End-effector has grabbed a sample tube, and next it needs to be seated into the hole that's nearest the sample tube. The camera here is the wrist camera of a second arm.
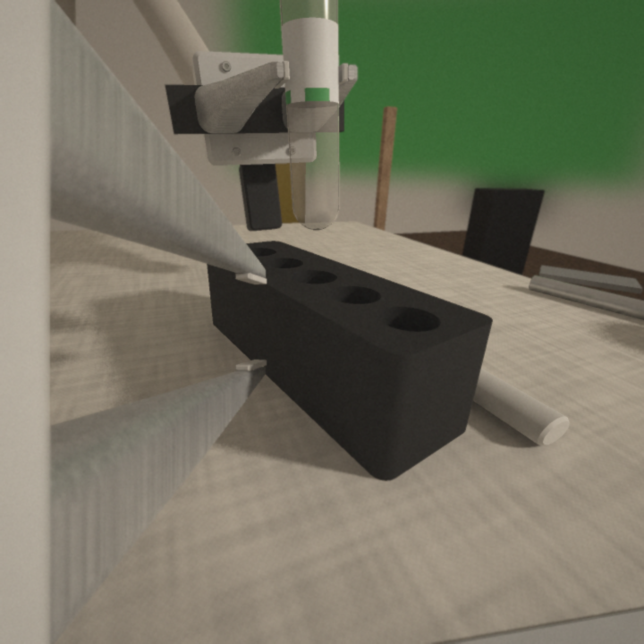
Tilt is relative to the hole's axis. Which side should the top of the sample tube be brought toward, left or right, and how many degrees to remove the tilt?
Right, 4°

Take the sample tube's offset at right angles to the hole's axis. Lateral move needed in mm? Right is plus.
-0.8 mm
